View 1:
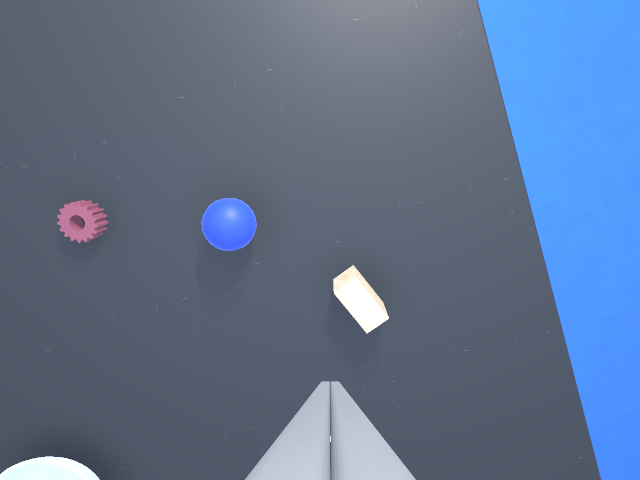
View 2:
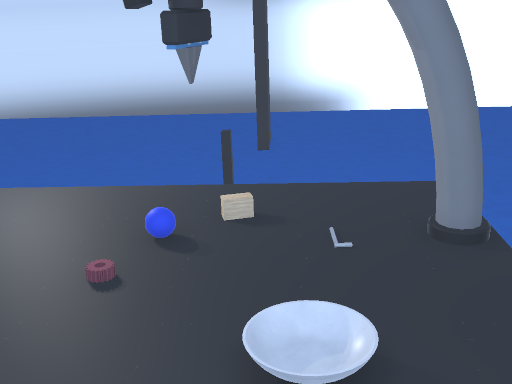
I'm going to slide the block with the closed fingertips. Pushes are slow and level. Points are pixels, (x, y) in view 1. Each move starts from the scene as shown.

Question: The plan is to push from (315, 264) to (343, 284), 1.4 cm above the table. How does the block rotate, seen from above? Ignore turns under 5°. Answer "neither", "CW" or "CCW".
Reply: neither

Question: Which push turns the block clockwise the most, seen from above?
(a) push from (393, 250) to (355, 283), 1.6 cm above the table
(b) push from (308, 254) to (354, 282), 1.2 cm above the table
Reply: (b)
